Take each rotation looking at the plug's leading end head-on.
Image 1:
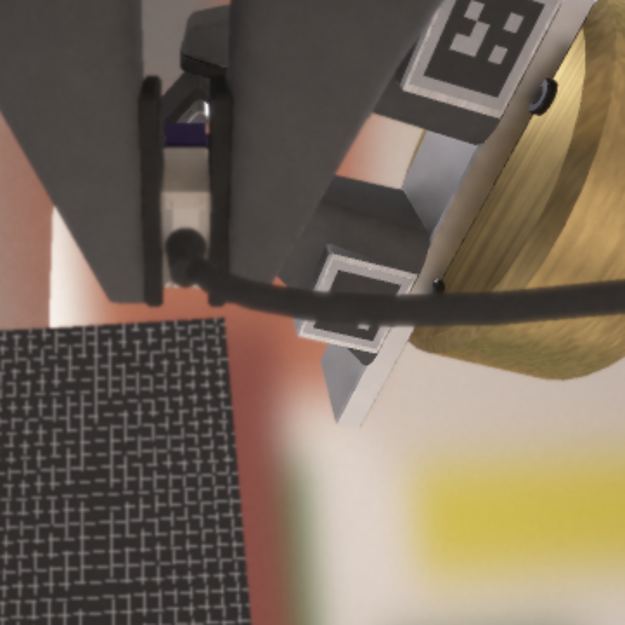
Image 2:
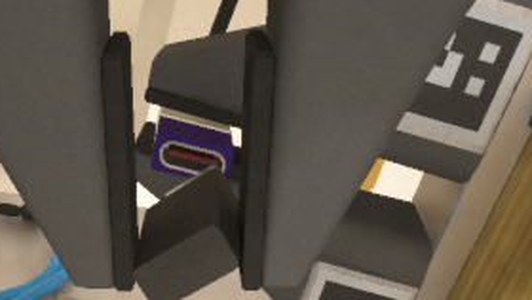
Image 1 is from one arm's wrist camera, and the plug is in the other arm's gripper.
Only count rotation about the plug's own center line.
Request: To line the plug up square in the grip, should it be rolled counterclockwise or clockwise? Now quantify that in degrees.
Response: Counterclockwise, 31 deg
